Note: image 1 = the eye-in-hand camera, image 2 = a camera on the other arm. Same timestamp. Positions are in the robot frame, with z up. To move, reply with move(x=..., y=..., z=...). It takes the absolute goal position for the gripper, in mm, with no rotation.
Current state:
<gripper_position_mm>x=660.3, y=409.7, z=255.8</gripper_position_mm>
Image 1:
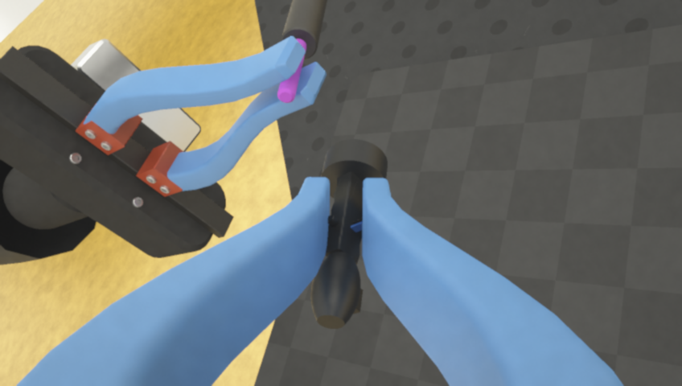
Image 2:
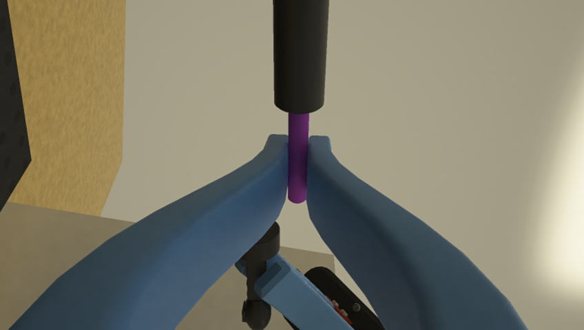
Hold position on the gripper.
move(x=660.3, y=409.7, z=255.8)
